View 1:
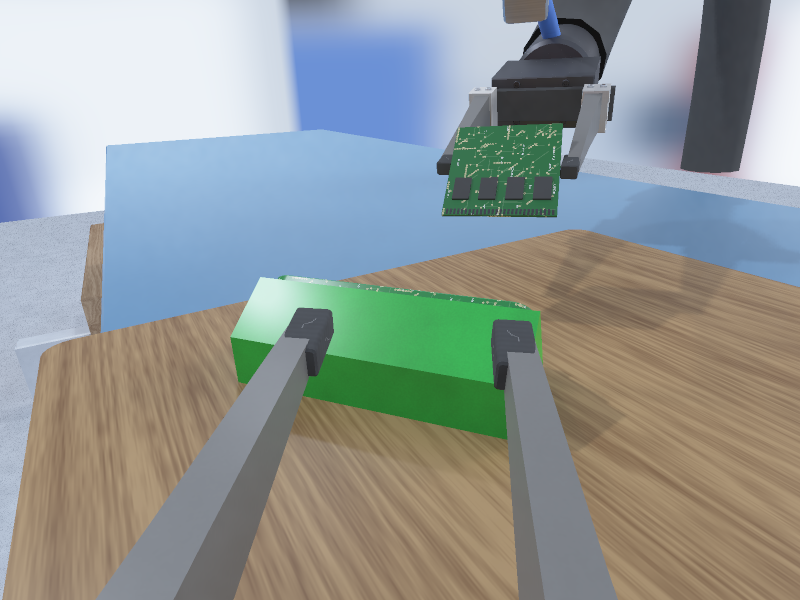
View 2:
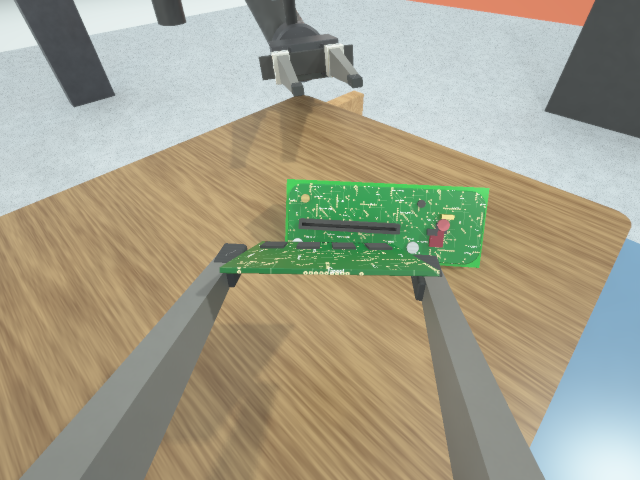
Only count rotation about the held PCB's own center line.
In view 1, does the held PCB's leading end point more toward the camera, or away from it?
toward

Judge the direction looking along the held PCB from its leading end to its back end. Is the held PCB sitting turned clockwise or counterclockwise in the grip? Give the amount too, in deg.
clockwise, 2°

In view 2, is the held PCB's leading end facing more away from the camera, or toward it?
away

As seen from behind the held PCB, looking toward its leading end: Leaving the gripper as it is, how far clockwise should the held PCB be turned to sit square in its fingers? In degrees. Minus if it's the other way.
+2
